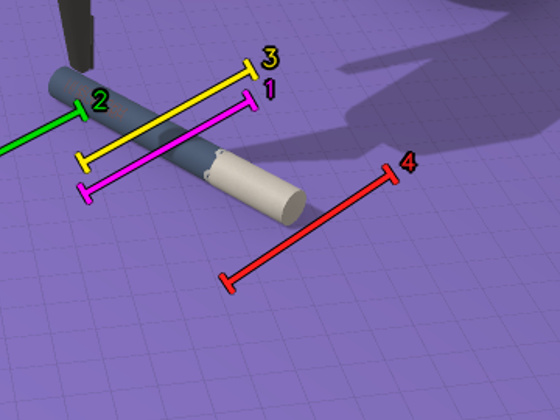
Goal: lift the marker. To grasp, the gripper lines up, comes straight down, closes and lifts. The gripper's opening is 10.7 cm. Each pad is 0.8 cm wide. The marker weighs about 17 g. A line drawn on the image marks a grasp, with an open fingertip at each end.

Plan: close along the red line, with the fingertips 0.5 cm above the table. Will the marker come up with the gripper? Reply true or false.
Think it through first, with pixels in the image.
Open fingertips: (227, 283) and (390, 174)
Way in: clear.
Between the pads: nothing. They close 0.7 cm to the side of it.
Answer: false
